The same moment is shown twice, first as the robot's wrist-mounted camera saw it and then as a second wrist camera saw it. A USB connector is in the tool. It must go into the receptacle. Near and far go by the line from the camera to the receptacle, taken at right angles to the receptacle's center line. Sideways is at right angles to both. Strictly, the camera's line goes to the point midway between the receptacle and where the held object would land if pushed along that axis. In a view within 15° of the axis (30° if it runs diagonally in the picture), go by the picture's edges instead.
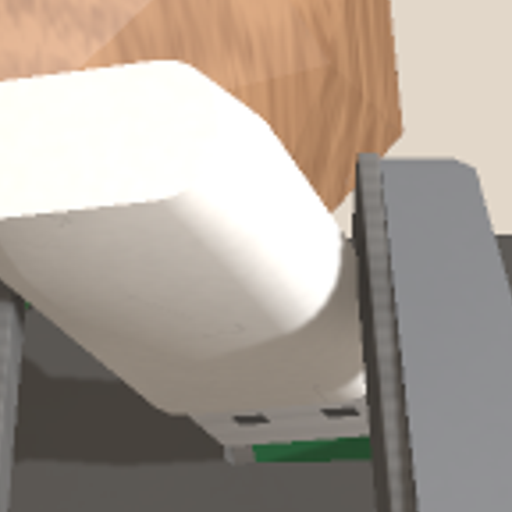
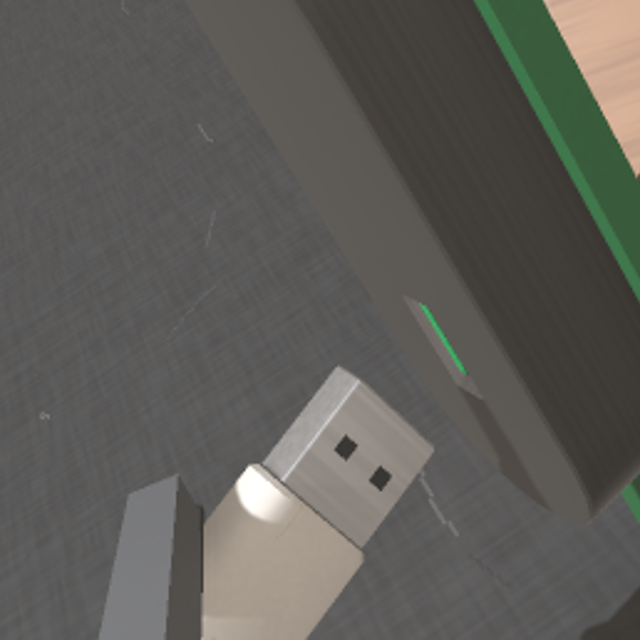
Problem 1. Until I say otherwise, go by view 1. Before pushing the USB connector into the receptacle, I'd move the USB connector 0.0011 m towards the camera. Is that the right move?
Not yet. That move goes the wrong way. Tilt the USB connector's back end 12.5° right, pivoting on its tip. Move the USB connector 0.0011 m away from the camera. Then slide it straight in.
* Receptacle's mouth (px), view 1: (321, 422)
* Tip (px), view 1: (319, 404)
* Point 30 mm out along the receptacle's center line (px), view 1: (306, 263)
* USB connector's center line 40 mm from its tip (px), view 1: (90, 159)
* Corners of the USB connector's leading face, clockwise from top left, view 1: (222, 376), (416, 359), (419, 432), (222, 448)
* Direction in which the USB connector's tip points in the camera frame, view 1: [0.30, 0.32, 0.90]
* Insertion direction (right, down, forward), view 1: [0.08, 0.34, 0.94]
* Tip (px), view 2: (387, 406)
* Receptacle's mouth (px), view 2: (442, 347)
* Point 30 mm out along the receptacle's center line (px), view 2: (210, 558)
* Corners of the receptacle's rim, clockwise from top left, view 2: (399, 292), (427, 307), (485, 402), (456, 384)
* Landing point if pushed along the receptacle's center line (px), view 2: (448, 350)
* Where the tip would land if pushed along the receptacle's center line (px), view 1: (322, 439)
